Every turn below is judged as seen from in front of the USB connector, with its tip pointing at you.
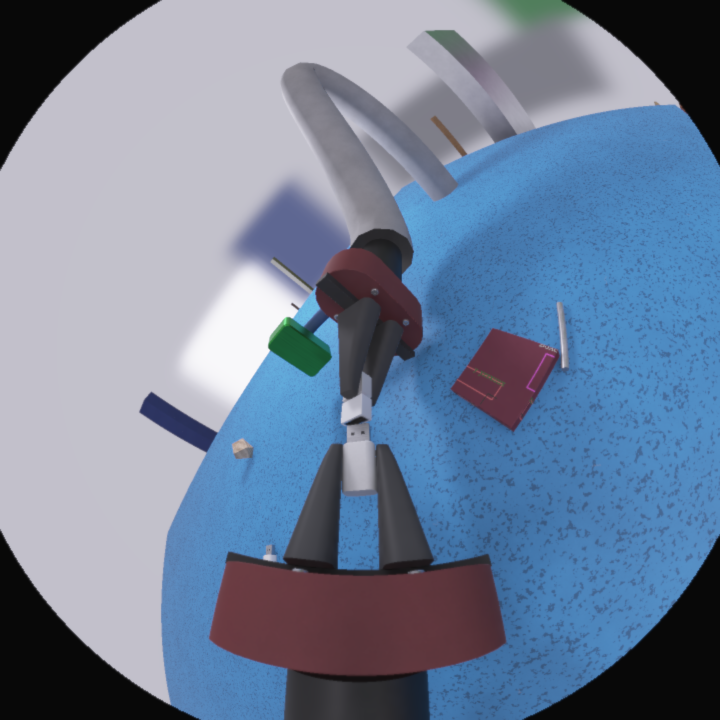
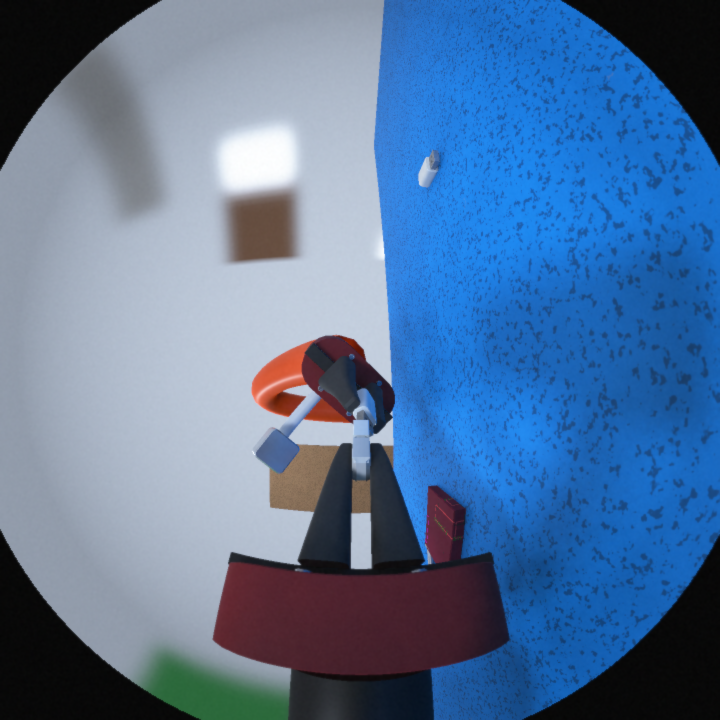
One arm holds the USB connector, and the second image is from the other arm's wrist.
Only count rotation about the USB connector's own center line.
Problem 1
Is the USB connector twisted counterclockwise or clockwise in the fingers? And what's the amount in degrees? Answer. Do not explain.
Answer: 14° clockwise
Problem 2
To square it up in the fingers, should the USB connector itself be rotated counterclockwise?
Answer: Yes
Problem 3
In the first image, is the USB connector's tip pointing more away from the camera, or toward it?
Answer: Away
